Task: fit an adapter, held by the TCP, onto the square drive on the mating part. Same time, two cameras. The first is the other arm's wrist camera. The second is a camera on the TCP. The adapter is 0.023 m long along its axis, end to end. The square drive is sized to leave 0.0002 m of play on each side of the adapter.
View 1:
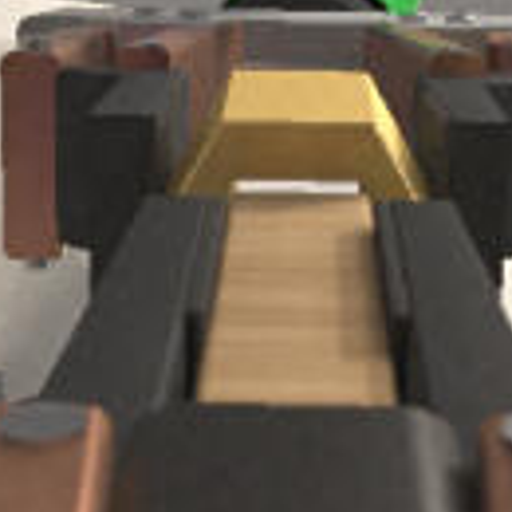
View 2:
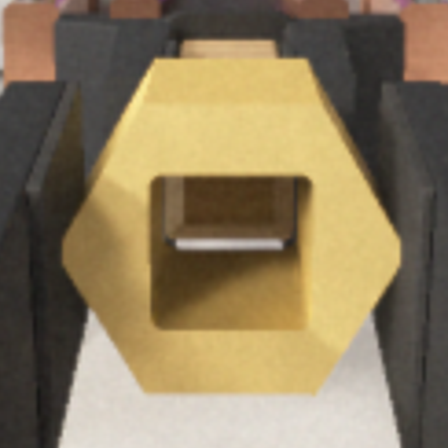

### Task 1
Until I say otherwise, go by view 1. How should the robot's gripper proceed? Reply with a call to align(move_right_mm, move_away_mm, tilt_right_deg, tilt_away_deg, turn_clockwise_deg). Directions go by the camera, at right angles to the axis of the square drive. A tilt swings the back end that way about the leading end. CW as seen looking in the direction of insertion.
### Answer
align(0.1, 0.1, 0, 0, 0)
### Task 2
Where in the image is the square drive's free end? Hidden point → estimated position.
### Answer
(298, 251)
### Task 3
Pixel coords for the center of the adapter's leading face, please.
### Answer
(296, 249)
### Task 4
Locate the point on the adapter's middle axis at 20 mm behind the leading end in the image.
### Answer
(297, 189)
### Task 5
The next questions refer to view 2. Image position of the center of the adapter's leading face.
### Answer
(230, 182)
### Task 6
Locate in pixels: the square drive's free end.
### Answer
(229, 183)
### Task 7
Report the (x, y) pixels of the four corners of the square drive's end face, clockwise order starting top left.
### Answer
(174, 129), (283, 130), (282, 235), (175, 234)
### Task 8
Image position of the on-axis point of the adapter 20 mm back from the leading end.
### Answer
(231, 242)
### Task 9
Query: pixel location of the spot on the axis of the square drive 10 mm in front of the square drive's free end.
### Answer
(229, 210)
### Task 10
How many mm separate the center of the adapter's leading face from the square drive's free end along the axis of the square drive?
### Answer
0.2 mm
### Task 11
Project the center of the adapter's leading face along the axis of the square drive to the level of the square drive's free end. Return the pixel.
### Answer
(230, 181)
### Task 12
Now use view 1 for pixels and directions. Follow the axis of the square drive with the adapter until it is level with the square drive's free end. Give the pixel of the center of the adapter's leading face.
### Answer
(296, 249)
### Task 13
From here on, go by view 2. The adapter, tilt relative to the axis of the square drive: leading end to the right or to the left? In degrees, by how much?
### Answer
left, 0.1 degrees
